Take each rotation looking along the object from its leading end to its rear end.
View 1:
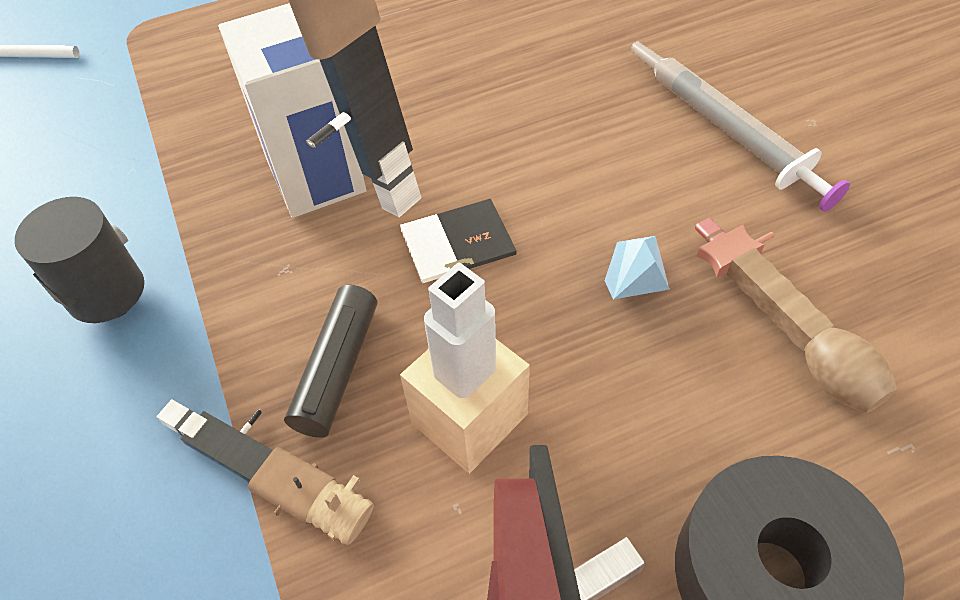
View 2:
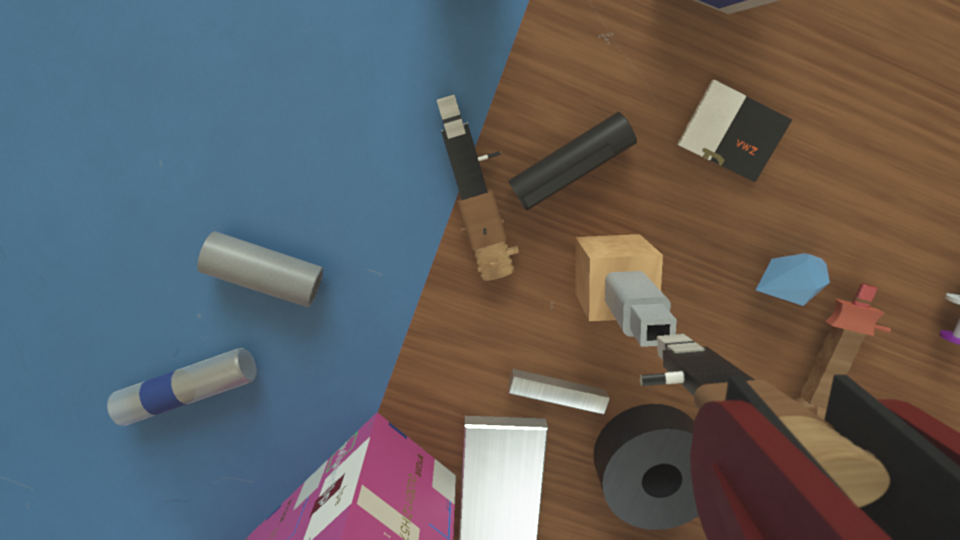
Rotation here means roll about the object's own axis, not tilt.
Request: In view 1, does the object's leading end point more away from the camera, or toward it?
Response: Away
